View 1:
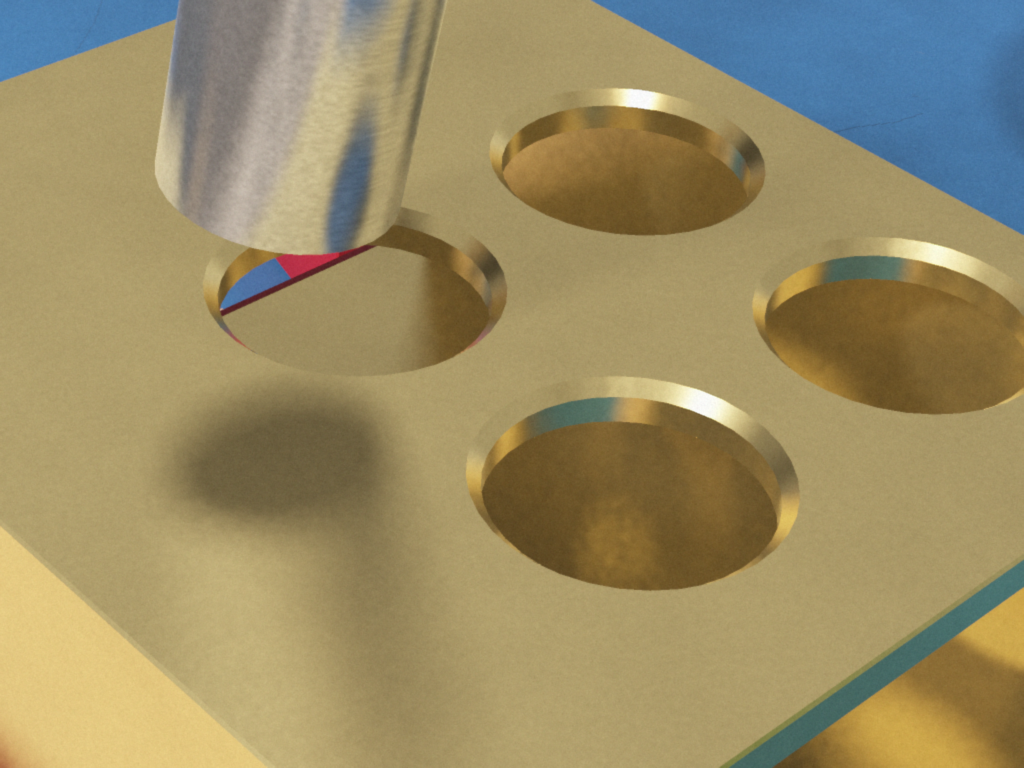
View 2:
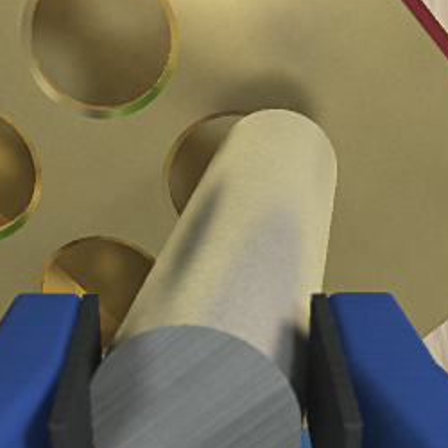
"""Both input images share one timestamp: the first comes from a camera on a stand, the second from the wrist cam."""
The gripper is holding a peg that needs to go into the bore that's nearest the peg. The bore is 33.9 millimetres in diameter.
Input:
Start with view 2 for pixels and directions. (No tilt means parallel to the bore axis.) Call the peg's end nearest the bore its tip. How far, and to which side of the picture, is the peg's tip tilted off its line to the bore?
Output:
8.9° to the right
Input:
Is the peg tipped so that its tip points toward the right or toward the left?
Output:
Its tip points toward the right.
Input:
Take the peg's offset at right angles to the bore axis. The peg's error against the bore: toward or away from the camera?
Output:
Toward
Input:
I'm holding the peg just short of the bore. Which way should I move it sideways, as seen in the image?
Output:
Left.
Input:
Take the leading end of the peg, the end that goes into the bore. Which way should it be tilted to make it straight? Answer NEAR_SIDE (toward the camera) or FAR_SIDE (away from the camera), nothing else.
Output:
NEAR_SIDE
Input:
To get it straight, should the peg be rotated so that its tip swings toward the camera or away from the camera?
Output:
Toward the camera
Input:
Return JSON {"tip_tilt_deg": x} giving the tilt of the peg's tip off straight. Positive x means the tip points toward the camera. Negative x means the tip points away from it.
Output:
{"tip_tilt_deg": -1.6}
